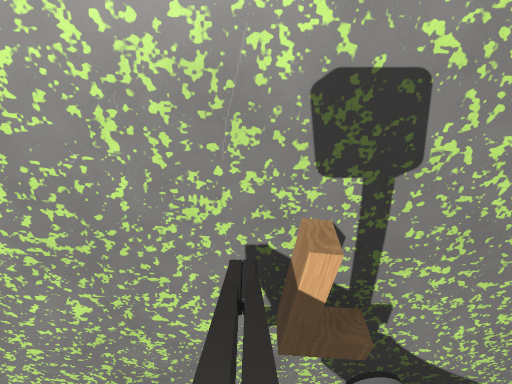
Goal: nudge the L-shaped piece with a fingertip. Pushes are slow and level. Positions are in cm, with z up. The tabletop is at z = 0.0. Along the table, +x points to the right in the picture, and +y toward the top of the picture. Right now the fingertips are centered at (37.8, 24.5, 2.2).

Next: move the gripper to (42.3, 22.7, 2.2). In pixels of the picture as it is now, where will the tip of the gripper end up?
(323, 289)

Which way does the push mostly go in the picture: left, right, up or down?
right

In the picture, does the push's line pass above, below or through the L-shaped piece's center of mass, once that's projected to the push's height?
Above it

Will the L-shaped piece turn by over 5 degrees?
Yes
